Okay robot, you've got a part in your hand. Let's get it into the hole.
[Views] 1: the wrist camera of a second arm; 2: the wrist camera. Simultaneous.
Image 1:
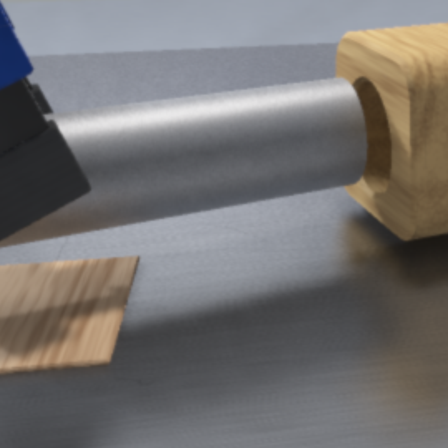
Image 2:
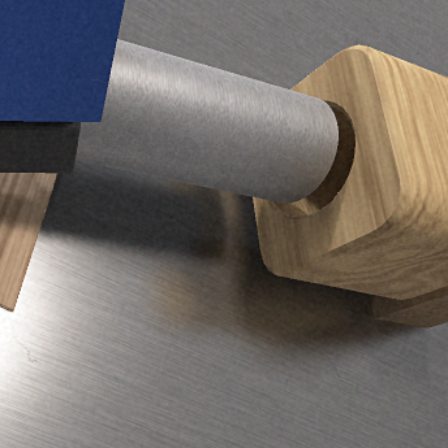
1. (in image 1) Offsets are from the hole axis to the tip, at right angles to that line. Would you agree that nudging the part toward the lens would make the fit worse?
Yes
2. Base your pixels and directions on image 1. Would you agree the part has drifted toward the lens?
Yes
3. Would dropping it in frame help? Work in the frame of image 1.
Yes
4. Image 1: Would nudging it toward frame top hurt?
Yes
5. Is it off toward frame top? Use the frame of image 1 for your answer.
Yes
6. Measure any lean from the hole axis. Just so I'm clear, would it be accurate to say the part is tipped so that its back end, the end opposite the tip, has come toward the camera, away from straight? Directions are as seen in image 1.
Yes
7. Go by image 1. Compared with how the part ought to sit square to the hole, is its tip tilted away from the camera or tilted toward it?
Away from the camera
